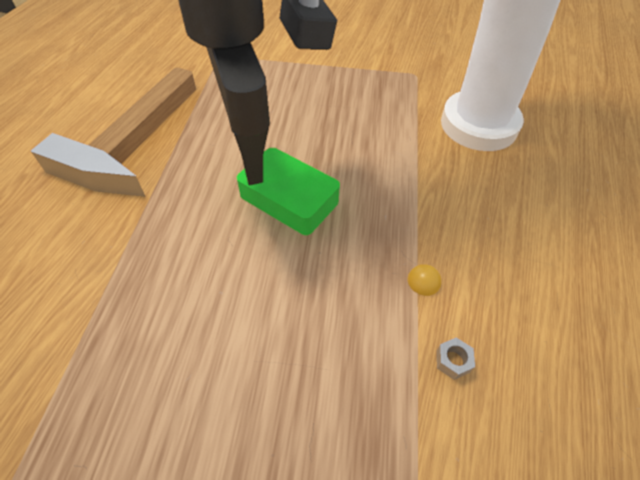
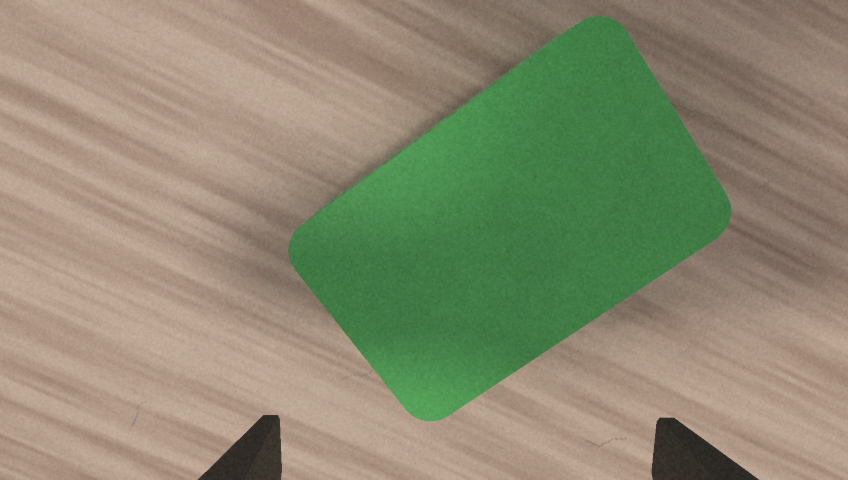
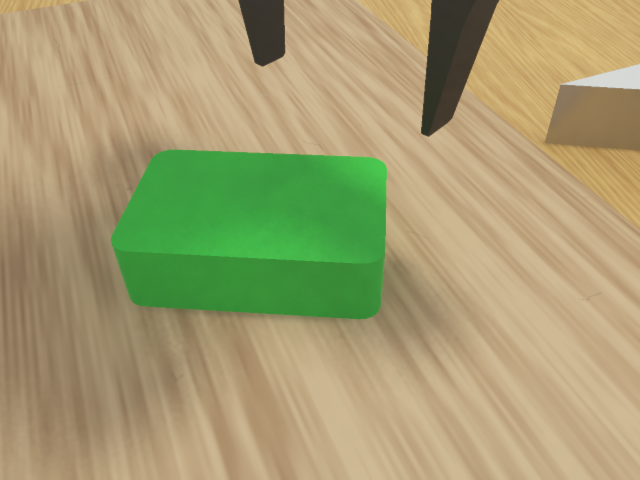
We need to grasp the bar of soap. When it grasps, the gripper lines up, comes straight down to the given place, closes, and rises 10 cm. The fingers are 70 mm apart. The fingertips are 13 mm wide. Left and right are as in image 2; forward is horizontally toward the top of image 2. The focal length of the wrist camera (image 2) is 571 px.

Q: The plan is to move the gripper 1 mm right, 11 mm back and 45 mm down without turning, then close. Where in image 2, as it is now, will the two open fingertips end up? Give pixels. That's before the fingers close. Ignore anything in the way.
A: [327, 388] and [588, 390]

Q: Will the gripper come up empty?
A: Yes.

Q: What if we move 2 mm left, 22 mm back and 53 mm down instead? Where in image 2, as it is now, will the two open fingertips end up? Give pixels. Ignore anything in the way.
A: [322, 413] and [566, 414]

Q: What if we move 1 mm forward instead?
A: [280, 437] and [654, 440]
